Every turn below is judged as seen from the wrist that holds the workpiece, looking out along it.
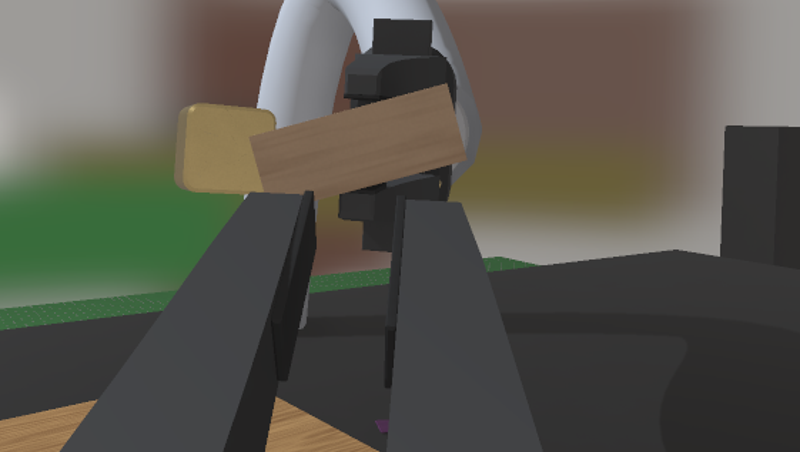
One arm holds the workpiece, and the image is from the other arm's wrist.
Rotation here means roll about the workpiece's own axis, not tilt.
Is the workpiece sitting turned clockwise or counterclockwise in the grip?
clockwise
